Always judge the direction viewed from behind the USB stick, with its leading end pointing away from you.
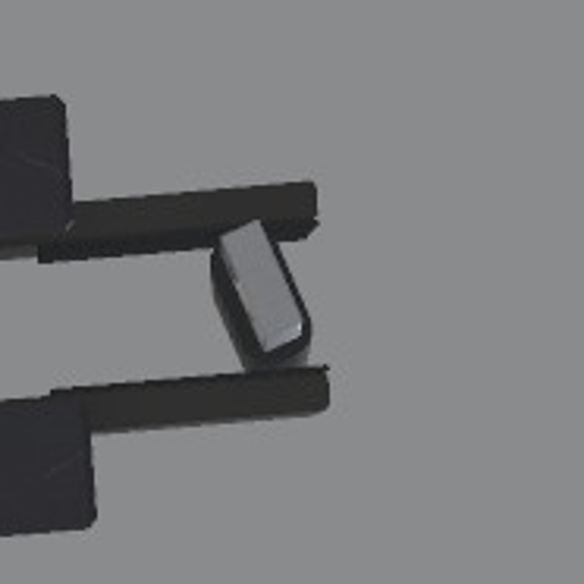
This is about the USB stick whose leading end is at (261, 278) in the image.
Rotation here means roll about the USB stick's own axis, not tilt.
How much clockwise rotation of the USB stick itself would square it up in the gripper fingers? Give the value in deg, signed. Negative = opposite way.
-20
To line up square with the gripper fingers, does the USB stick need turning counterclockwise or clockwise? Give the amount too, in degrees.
counterclockwise, 20°
